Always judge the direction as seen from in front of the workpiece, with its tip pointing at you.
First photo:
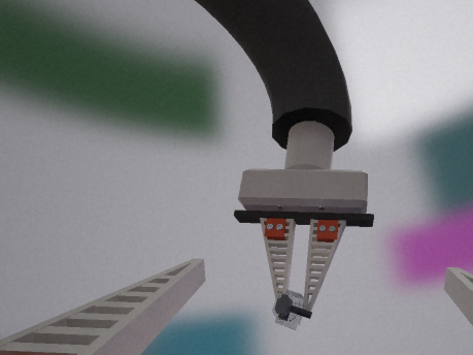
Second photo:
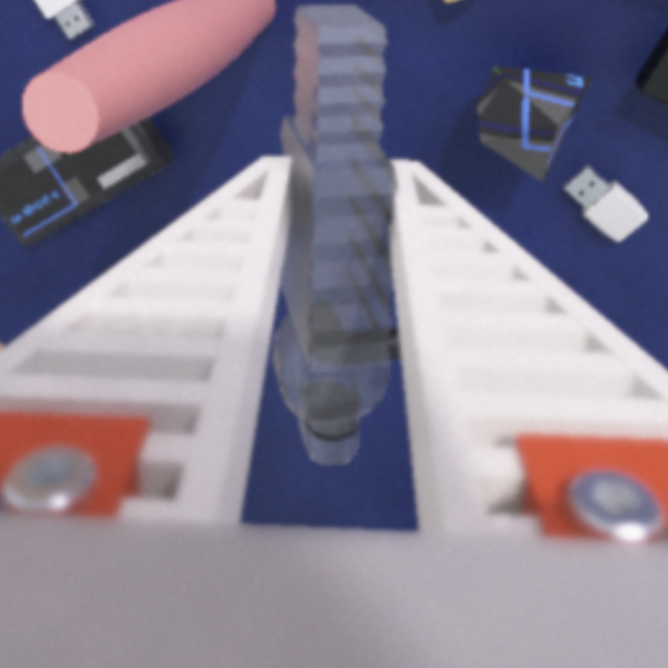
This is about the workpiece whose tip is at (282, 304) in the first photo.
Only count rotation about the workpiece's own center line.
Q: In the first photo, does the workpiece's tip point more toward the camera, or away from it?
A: toward
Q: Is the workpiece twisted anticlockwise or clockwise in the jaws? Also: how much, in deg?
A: clockwise, 14°
